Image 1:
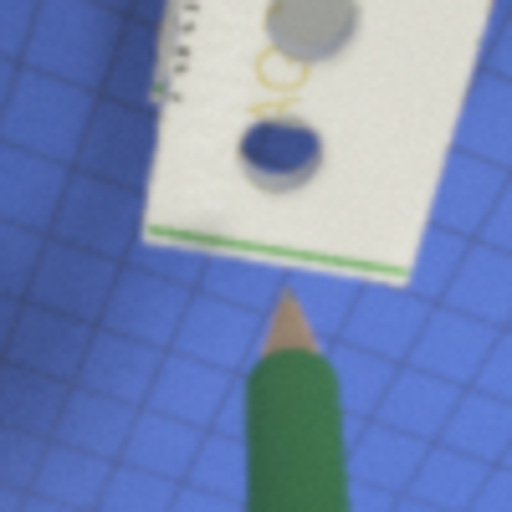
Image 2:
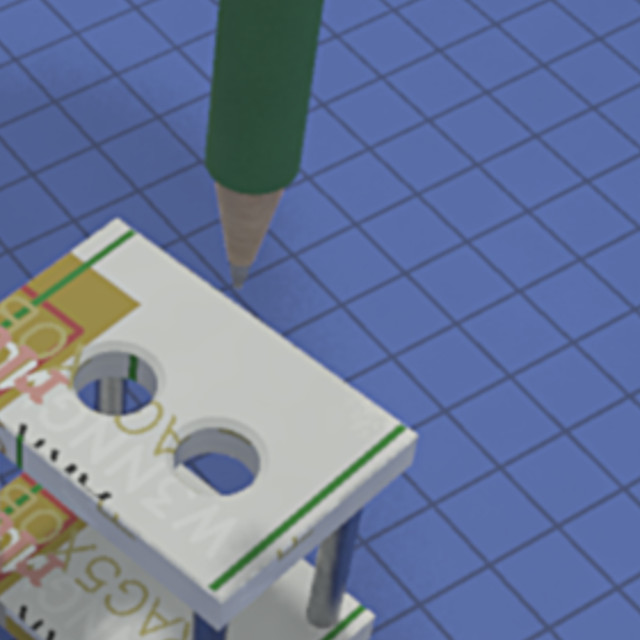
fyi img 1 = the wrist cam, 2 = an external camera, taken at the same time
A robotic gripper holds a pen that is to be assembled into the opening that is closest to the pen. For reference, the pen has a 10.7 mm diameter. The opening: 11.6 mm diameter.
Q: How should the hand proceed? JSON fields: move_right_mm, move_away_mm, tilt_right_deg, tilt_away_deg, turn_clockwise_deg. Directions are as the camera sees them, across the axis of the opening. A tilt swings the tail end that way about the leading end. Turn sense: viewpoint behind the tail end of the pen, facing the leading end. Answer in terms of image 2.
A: {"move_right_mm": 0.0, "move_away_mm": 0.0, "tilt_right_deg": 0, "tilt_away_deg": 0, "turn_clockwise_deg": 0}
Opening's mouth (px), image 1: [280, 158]
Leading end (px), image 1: [287, 289]
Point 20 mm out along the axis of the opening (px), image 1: [284, 233]
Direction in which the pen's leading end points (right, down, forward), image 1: [0.00, -0.71, 0.71]
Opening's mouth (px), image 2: [217, 456]
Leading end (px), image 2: [237, 285]
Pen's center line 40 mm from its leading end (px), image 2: [268, 26]
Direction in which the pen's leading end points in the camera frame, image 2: [0.02, 0.60, 0.80]
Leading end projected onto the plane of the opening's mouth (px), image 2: [217, 456]
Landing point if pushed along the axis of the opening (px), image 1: [280, 158]
